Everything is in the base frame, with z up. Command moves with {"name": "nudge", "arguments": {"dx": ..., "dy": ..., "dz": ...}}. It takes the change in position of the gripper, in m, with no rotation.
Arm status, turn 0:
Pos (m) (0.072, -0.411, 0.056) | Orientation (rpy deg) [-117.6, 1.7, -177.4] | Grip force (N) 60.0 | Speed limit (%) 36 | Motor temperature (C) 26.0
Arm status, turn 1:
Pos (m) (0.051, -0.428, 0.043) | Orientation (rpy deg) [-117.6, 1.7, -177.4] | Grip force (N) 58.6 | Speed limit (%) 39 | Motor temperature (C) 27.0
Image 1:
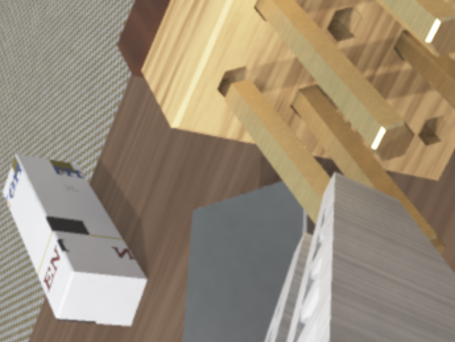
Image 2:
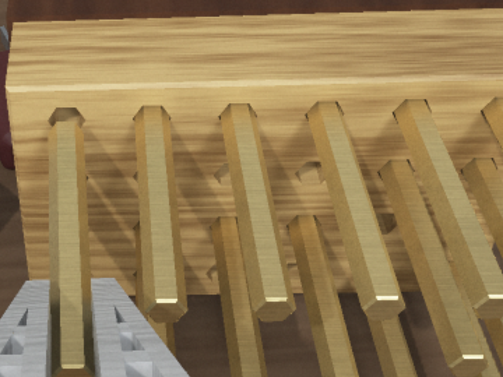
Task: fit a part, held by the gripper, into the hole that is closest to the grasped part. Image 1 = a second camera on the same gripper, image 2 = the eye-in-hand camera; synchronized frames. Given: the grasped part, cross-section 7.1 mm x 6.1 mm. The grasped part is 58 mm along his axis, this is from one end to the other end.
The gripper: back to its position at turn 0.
{"name": "nudge", "arguments": {"dx": 0.021, "dy": 0.017, "dz": 0.013}}

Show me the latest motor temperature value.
27.0 C
